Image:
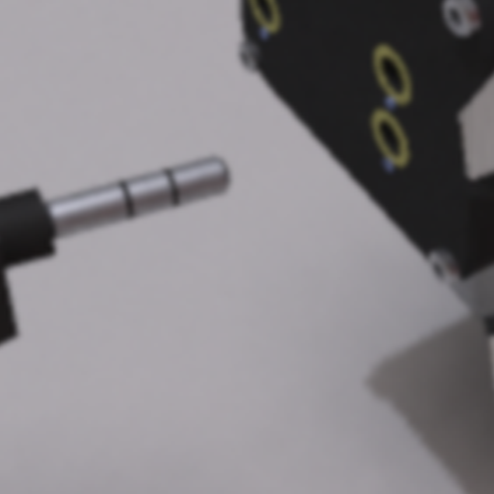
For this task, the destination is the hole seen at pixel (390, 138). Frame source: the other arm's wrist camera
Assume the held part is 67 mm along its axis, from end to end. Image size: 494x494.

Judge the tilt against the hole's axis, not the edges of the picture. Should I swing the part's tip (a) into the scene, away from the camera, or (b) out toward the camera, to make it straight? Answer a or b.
a
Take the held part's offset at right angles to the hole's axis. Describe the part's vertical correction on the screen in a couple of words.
Move it down
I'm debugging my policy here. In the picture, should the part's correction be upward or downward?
Downward
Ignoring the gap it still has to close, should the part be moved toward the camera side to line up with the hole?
Yes
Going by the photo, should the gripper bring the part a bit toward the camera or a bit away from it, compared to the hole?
A bit toward the camera, 10.2 mm.
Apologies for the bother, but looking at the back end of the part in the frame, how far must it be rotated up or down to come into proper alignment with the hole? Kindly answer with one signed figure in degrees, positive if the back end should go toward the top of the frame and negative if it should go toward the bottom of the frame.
-9.7°
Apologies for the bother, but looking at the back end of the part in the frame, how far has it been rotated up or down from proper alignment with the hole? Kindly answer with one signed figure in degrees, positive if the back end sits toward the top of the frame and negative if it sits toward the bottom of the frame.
+9.7°
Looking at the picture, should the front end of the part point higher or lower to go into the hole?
higher
